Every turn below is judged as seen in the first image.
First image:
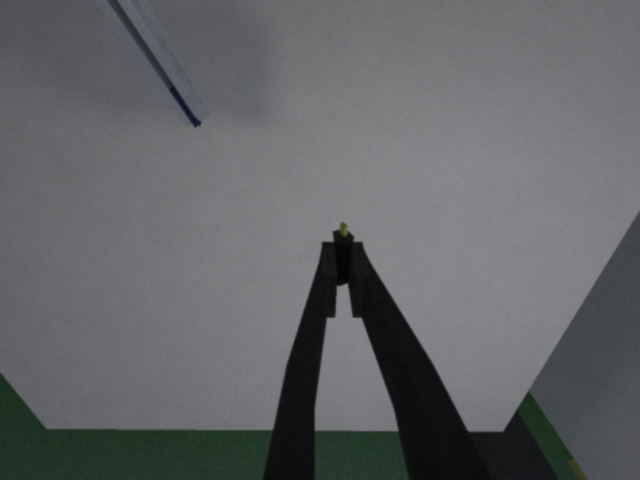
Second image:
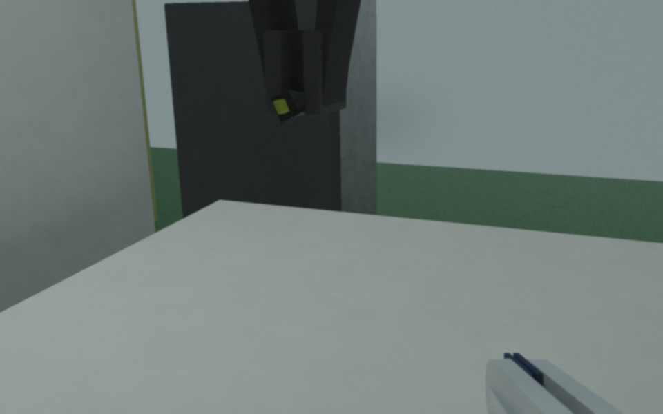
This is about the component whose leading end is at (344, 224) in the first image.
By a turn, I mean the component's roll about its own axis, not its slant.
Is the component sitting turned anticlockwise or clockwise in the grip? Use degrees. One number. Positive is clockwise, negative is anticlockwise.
-25
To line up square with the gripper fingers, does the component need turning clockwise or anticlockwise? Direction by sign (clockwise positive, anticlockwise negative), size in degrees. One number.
25
